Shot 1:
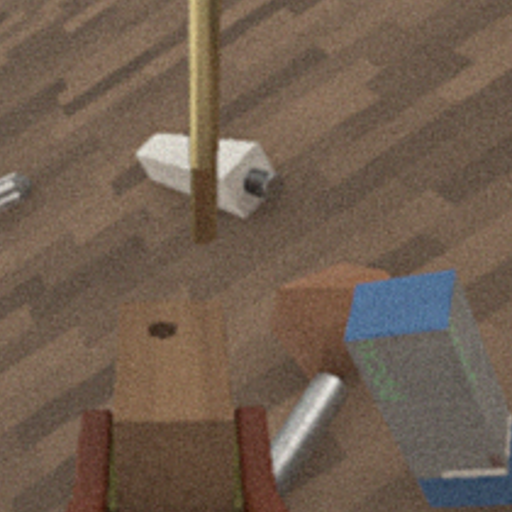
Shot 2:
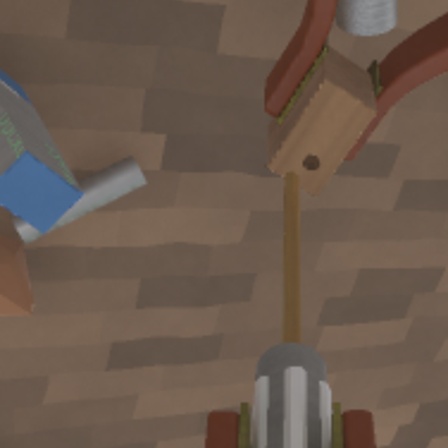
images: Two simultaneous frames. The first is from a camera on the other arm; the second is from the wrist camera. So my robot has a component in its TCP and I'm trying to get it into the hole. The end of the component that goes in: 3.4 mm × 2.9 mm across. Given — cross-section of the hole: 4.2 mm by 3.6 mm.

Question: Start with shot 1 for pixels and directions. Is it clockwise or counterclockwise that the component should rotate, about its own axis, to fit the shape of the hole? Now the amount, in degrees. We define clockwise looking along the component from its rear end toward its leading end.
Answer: Hard to tell from this view: somewhere between 35.0° clockwise and 4.0° counterclockwise. I'd look again from closer, or from another side.
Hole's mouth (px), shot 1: (162, 328)
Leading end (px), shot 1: (203, 239)
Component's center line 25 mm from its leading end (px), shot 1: (205, 32)
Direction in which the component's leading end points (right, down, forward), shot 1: [0.00, 0.79, 0.62]
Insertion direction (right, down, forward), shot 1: [0.00, 0.79, 0.62]
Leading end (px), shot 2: (291, 177)
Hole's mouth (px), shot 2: (311, 163)
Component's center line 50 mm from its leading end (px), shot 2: (291, 299)
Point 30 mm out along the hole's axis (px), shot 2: (314, 225)
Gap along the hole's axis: 1.27 cm
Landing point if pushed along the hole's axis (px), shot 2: (291, 153)
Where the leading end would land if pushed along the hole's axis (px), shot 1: (203, 325)
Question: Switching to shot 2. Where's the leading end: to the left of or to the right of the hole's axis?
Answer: Left
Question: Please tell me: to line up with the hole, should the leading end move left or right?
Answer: Right
